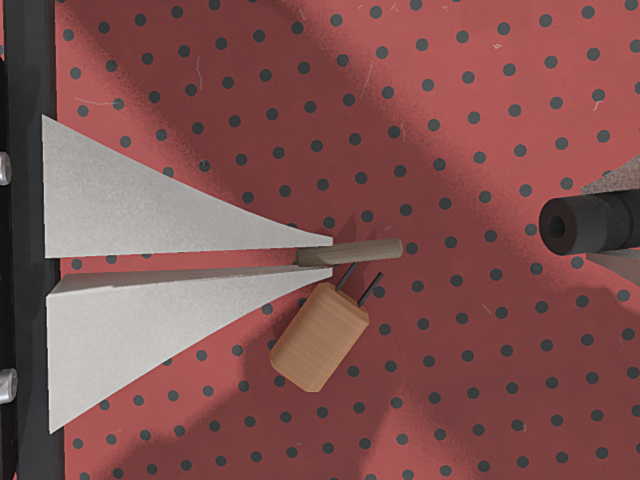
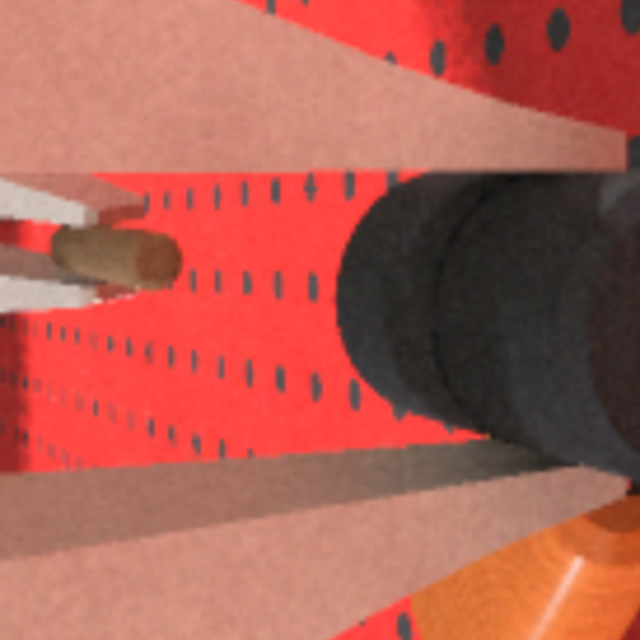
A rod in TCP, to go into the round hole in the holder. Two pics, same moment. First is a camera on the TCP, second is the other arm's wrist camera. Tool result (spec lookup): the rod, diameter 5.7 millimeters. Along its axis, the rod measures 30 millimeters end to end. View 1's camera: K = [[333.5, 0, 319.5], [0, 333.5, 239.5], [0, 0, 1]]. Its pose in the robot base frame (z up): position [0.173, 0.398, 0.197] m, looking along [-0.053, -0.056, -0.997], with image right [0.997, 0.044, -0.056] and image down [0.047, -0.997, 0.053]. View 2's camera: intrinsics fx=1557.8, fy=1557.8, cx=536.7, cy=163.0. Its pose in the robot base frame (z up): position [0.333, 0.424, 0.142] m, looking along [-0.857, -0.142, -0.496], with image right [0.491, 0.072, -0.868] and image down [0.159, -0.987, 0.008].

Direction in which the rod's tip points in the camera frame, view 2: [0.52, 0.01, -0.86]
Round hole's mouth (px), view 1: (556, 227)
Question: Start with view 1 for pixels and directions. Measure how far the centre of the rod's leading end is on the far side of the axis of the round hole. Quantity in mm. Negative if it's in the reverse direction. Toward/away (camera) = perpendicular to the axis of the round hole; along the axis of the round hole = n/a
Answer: -5.3
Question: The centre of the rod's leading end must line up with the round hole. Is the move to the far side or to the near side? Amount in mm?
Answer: 5.3 mm to the far side
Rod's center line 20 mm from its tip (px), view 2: (98, 251)
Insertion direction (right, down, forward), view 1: [0.99, -0.11, -0.03]
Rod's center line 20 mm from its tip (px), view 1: (331, 254)
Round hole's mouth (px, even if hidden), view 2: (446, 293)
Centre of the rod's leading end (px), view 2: (156, 262)
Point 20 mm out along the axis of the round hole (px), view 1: (488, 234)
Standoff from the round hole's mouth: 47.4 mm
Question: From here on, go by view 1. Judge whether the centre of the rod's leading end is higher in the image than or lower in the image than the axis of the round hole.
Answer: Lower
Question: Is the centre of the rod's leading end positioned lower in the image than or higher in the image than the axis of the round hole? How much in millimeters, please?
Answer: 0.6 mm lower
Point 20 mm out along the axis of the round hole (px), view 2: (328, 275)
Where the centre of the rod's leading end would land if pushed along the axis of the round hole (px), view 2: (377, 299)
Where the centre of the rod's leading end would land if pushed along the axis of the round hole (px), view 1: (569, 227)
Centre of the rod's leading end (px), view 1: (401, 246)
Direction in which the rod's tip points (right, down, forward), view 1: [0.99, -0.11, -0.04]
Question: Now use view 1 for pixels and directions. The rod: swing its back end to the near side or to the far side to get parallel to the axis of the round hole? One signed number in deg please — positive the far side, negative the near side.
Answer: -1
